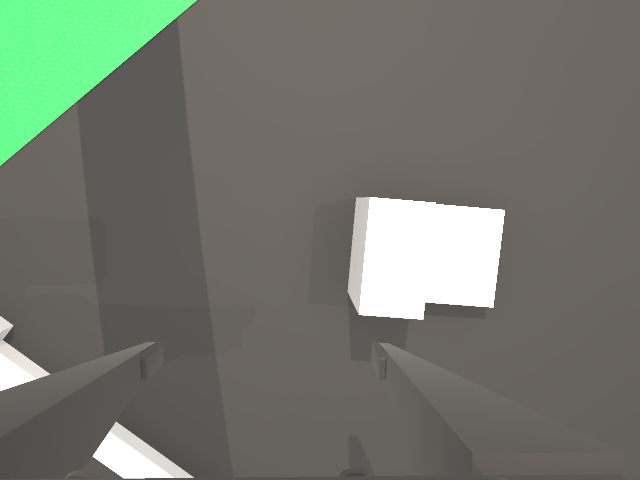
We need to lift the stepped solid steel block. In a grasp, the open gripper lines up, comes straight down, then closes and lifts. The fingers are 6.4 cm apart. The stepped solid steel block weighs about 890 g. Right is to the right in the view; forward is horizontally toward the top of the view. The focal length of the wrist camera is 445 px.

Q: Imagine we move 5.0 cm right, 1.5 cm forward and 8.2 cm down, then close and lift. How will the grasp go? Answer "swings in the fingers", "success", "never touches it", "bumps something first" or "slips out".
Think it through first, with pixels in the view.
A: Open fingertips: [317, 263] and [446, 264]
Their height above the table: 3.1 cm
Way in: clear.
The fingers overlap it by 2.0 cm from their tips.
Width at the pads: 2.9 cm
Once gripped, the pads press on it head-on.
Weight: about 890 g
Center of mass: [406, 253], 1.3 cm horizontally from the middle of where it's gripped
The pads can hold that.
Answer: success
